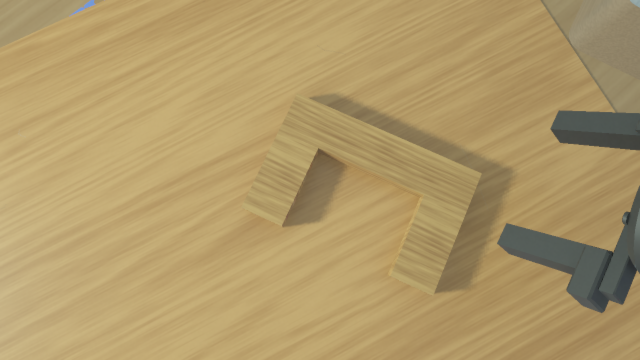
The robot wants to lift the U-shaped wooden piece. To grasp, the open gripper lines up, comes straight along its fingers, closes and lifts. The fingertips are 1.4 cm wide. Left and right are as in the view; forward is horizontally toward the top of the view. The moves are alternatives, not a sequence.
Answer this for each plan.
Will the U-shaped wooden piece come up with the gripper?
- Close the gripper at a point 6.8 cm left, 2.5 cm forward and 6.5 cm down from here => Yes.
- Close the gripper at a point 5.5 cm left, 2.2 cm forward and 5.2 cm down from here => No.
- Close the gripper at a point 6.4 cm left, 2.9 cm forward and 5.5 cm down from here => No.
